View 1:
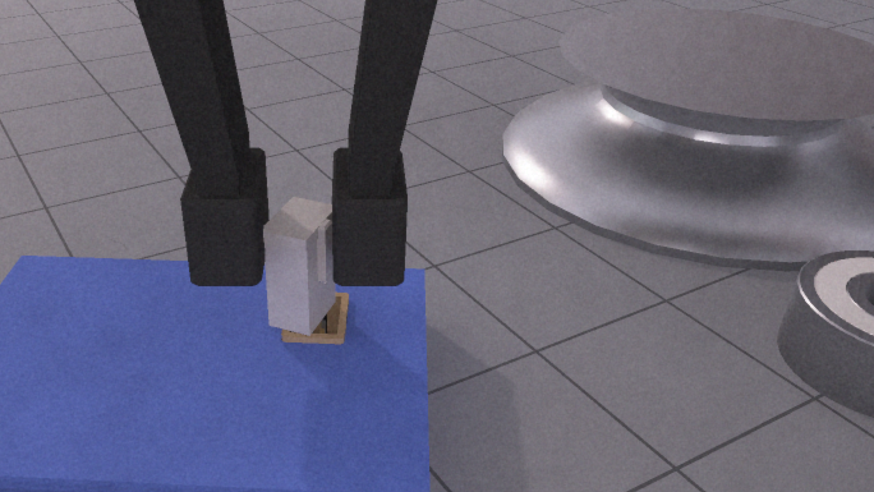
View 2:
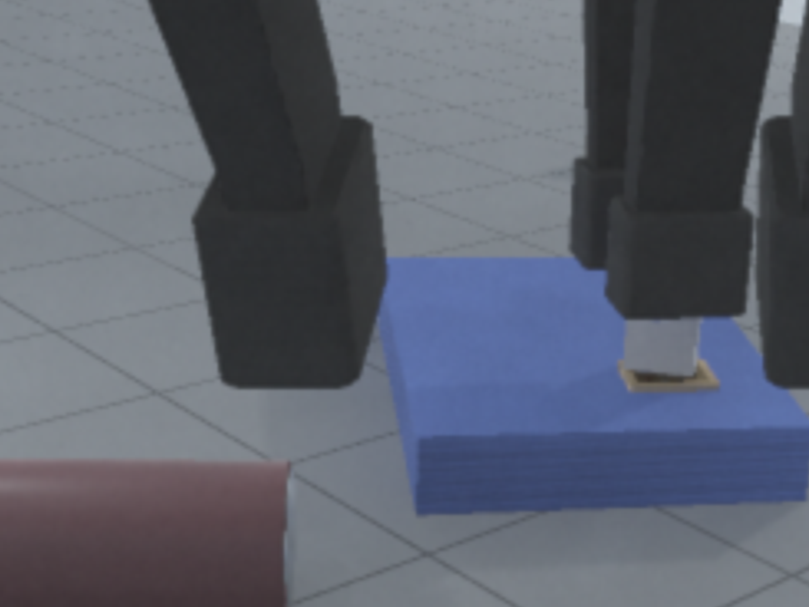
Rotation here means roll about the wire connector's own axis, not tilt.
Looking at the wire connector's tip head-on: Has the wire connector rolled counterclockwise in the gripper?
yes
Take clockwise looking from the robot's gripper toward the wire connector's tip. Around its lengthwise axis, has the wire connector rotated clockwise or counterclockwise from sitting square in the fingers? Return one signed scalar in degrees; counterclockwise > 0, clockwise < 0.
-22.8
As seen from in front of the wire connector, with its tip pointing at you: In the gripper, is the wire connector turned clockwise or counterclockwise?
counterclockwise
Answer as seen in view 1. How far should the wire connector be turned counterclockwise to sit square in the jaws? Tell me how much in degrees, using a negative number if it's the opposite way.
+22.8
